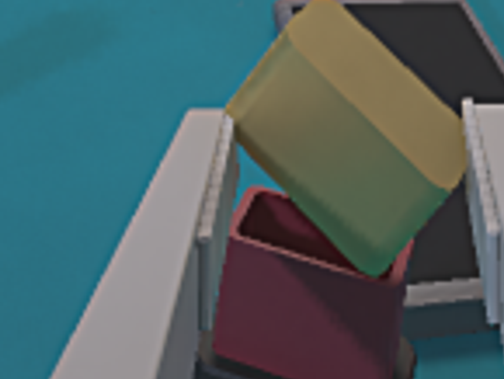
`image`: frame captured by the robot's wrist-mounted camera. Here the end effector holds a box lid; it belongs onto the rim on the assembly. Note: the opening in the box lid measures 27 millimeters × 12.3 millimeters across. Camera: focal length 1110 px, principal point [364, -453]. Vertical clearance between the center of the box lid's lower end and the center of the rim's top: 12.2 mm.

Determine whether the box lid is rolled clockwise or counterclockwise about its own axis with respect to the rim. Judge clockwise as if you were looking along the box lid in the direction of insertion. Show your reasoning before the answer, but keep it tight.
Across its lower end, its midline runs from [238, 93] to [394, 253]
Matched to the rim, that would run from [232, 101] to [398, 243]
So it's rolled about 8° clockwise
Final answer: Clockwise
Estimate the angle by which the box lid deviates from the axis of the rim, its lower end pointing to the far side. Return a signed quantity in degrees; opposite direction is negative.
+7
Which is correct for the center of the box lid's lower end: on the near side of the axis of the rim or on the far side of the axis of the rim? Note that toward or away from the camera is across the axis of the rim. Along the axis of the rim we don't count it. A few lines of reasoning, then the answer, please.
Lower end at [314, 171], rim at [320, 233]
Gap along the axis ≈ 12.2 mm
Pushed straight on, it lands at [304, 250]
Its miss has a component of 18.6 px to the near side
Scale that way ≈ 5.16 px/mm
Offset = 18.6 / 5.16 = 3.6 mm
Final answer: Near side
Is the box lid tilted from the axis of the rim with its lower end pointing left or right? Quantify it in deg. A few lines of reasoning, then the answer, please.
Lower end at [314, 171]
10 mm back along its center line: [352, 123]
If it were straight, that would be at [322, 106]
The difference has a component of 32.4 px right
At about 7.15 px/mm, that's 32.4 / 7.15 = 4.5 mm
Its top leans asin(4.5 / 10) = 27° that way, so its lower end points left
Final answer: 27° left
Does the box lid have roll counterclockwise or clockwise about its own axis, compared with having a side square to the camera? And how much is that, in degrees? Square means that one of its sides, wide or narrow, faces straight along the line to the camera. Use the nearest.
0°
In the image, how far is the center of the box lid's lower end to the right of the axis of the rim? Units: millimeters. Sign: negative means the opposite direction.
-1.9
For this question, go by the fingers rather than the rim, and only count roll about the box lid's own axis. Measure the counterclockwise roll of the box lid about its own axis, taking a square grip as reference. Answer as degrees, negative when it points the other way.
-27
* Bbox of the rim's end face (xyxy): [221, 182, 415, 289]
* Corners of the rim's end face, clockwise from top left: [250, 182], [415, 232], [398, 289], [221, 234]
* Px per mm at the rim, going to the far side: 5.0
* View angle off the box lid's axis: 52°
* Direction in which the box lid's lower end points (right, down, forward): [-0.55, 0.81, 0.23]
